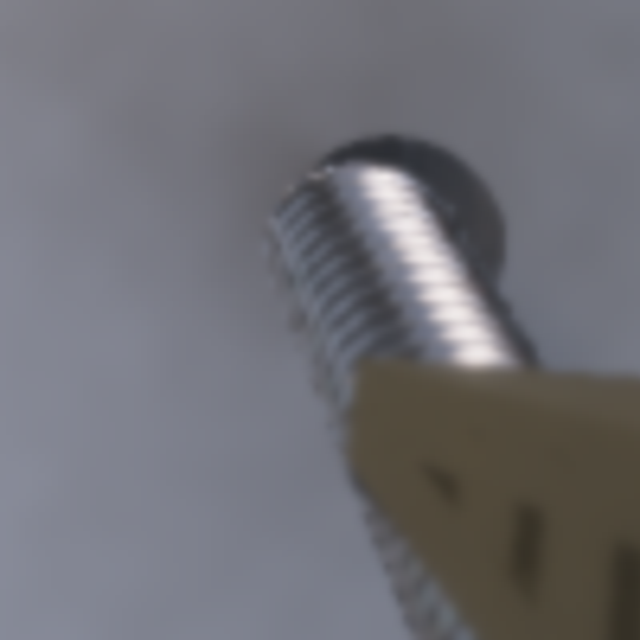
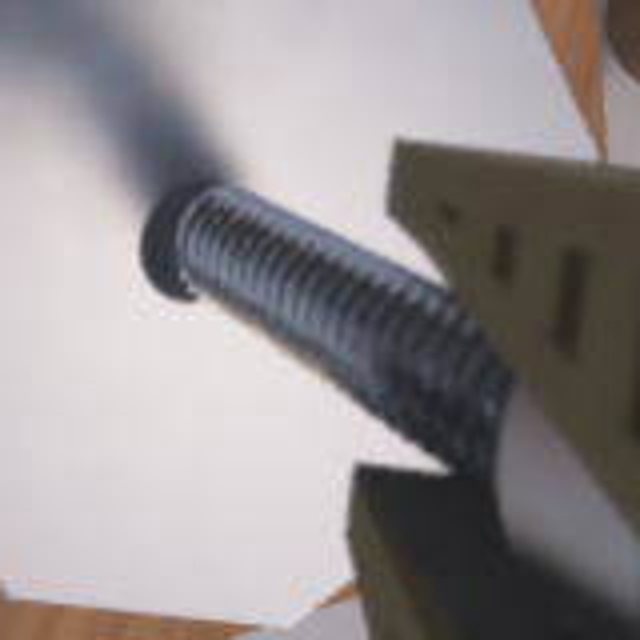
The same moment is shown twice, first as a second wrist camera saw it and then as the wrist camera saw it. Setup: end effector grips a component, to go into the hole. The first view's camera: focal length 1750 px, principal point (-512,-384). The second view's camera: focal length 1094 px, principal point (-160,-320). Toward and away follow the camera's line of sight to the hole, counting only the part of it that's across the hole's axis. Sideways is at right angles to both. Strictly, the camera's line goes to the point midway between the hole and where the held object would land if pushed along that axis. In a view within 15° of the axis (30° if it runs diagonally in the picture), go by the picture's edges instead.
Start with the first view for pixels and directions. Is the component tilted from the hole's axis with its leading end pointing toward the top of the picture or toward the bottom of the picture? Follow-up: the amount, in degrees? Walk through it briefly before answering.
Leading end at (360,244)
10 mm back along its center line: (413,352)
If it were straight, that would be at (415,312)
The difference has a component of 41.1 px toward the bottom of the picture
At about 20.81 px/mm, that's 41.1 / 20.81 = 2.0 mm
Its rear end leans asin(2.0 / 10) = 12° that way, so its leading end points toward the top of the picture
Answer: up, 12 degrees
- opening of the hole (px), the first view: (396,236)
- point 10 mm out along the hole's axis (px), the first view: (456,303)
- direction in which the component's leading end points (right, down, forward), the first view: [0.22, -0.18, 0.96]
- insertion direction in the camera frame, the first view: [0.22, 0.02, 0.98]
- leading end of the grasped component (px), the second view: (224,244)
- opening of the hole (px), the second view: (195,241)
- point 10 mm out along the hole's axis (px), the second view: (264,310)
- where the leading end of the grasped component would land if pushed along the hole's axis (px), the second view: (217,237)
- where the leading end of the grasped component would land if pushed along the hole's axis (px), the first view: (354,238)
